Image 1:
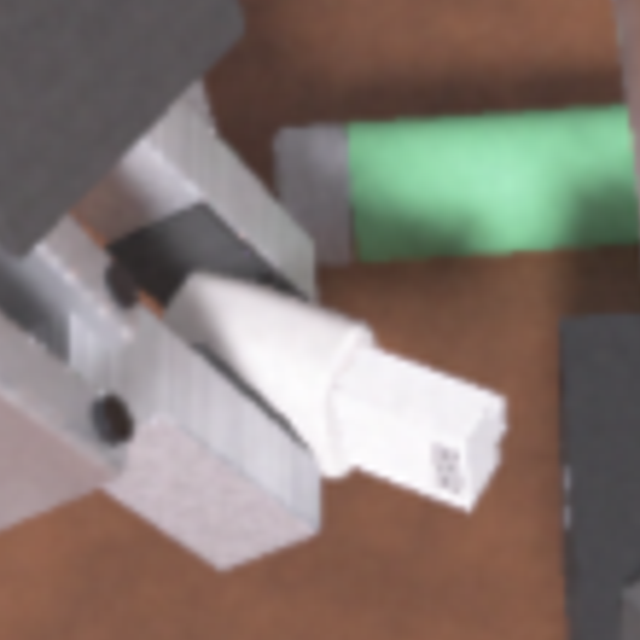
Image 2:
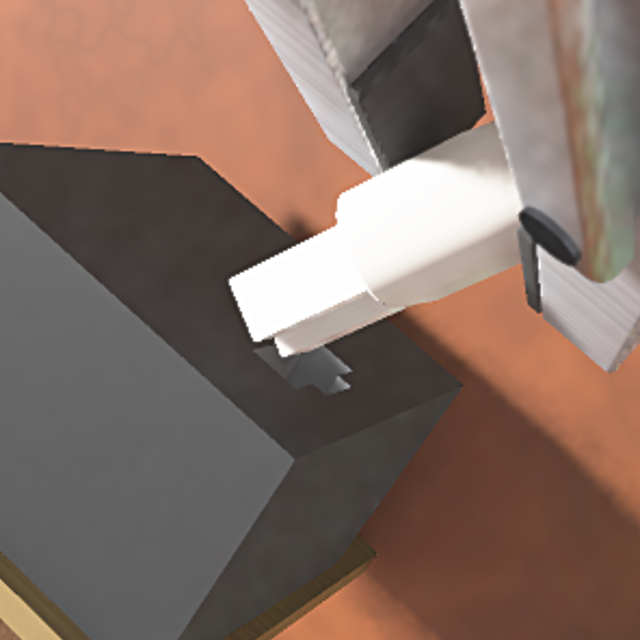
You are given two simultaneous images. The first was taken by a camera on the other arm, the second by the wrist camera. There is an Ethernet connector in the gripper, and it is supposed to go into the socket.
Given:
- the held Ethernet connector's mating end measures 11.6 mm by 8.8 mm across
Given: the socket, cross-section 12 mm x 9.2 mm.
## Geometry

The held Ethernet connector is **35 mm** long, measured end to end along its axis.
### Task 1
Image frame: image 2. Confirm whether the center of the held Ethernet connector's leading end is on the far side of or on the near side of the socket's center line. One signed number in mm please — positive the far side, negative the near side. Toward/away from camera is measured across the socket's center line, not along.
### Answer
-9.5
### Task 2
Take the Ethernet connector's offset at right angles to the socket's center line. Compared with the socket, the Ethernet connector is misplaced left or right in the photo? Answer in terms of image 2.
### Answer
Left
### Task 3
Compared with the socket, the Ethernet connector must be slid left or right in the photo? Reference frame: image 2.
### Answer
Right
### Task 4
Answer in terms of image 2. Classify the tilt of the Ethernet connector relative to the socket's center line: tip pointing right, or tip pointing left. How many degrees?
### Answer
left, 27°
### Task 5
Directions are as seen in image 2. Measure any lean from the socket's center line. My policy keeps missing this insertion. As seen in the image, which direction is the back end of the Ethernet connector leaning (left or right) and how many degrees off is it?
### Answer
Right, 27 degrees
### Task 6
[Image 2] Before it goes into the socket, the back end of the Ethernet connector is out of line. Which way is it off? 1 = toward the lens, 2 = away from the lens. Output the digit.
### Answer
1
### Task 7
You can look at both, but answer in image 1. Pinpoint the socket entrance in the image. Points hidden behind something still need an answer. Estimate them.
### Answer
(566, 501)
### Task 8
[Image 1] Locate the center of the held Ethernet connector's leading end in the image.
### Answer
(481, 452)
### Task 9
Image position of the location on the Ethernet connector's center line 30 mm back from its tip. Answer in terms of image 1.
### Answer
(229, 356)
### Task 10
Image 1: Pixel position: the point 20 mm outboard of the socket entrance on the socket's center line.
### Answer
(380, 510)
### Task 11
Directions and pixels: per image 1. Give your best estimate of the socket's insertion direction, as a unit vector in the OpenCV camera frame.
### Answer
[1.00, -0.06, 0.03]
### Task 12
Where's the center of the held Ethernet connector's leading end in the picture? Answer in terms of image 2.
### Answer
(274, 306)
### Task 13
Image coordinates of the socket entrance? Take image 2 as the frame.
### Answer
(304, 360)
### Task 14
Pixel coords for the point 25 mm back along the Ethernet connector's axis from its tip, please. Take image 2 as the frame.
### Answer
(474, 211)
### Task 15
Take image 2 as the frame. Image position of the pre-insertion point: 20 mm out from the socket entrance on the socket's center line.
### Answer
(388, 226)
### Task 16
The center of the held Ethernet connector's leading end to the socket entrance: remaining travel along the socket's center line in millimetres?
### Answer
8.9 mm
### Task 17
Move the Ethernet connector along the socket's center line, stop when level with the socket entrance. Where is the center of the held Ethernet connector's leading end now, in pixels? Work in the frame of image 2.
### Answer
(237, 369)
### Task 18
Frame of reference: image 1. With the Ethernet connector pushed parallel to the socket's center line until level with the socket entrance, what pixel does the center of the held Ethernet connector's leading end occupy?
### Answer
(566, 448)
